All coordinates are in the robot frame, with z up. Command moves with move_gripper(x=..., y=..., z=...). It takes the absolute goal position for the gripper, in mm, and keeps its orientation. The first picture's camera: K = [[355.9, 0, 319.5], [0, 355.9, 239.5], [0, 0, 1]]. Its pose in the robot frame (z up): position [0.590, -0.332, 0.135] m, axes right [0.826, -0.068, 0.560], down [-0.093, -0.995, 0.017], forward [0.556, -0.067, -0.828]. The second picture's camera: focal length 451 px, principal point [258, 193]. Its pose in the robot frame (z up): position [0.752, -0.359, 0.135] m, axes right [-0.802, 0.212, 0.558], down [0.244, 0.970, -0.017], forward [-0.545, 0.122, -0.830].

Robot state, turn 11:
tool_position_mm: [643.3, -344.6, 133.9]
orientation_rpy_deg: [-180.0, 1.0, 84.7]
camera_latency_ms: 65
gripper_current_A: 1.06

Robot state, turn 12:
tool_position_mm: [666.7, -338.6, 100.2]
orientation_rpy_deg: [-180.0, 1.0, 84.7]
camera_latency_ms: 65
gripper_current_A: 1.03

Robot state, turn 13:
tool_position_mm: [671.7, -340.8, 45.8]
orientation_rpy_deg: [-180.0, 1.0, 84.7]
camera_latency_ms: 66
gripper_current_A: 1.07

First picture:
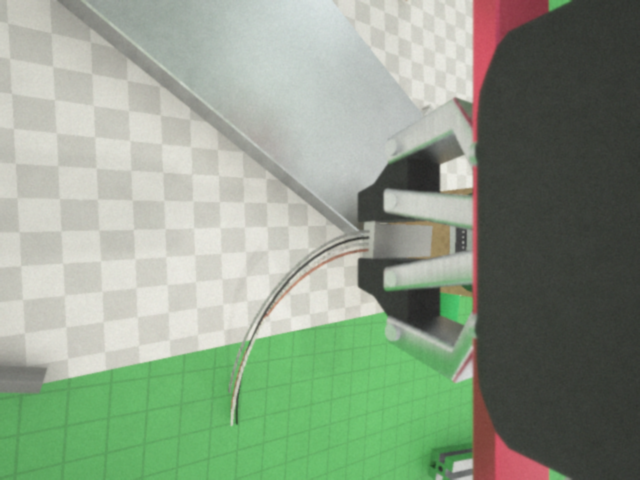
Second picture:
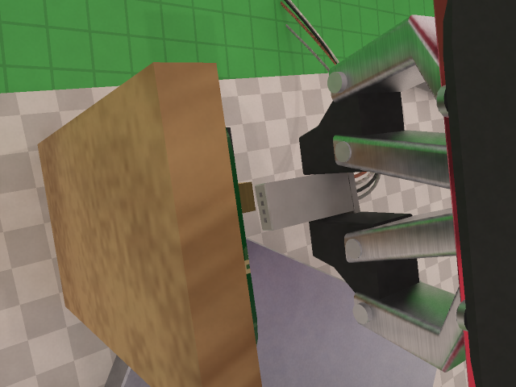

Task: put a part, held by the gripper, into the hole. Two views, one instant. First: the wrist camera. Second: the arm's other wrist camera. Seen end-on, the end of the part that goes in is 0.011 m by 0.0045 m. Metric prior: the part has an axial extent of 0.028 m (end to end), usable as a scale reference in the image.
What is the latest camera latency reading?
66 ms

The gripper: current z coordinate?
45.8

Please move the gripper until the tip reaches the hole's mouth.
move_gripper(x=686.6, y=-341.8, z=49.7)

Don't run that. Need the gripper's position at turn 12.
[666.7, -338.6, 100.2]

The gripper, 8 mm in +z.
move_gripper(x=671.7, y=-340.8, z=53.8)
